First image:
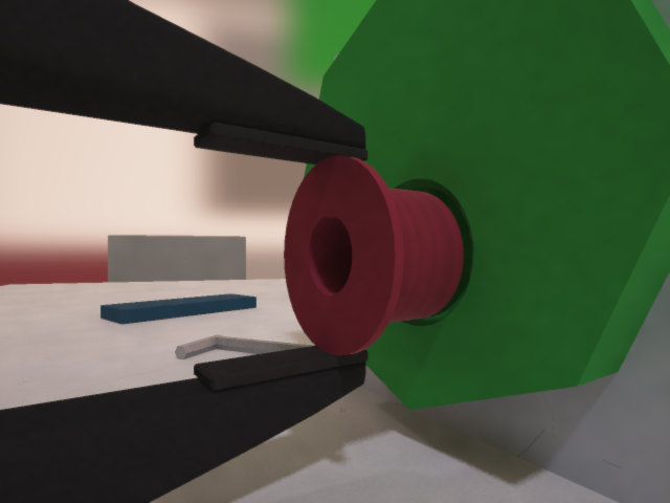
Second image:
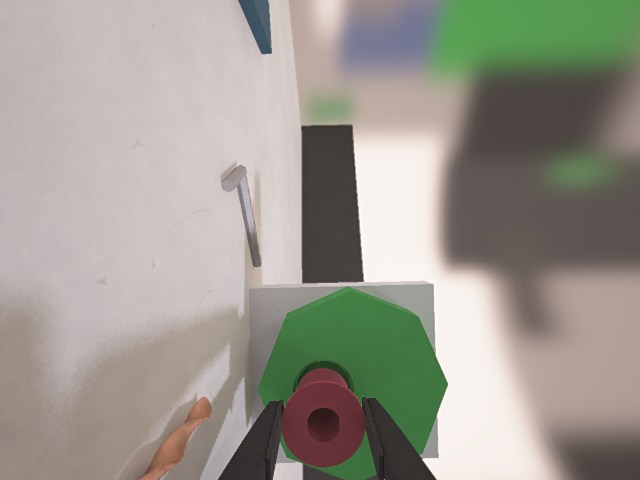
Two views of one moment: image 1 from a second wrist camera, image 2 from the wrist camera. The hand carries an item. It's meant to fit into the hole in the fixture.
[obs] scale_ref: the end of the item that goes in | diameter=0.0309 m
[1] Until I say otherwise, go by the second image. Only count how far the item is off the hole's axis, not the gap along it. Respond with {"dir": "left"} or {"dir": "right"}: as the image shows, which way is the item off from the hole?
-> {"dir": "left"}
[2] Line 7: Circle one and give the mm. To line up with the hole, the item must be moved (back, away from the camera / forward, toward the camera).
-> Forward, toward the camera, 1.5 mm
